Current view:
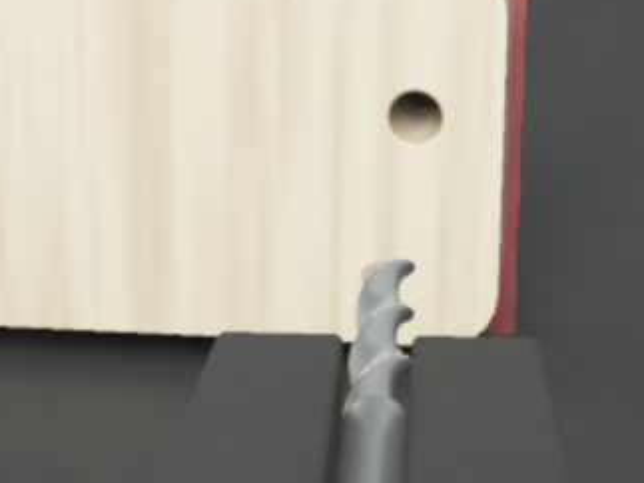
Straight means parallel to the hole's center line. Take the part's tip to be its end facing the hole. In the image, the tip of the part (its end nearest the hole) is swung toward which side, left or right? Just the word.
left

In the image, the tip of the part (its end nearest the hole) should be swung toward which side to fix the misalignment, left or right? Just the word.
right

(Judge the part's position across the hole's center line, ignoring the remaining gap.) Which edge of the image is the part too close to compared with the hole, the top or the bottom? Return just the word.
bottom

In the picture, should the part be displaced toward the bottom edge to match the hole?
No

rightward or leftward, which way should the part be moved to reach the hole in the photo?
leftward

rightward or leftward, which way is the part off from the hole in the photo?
rightward

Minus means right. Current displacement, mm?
-0.7 mm
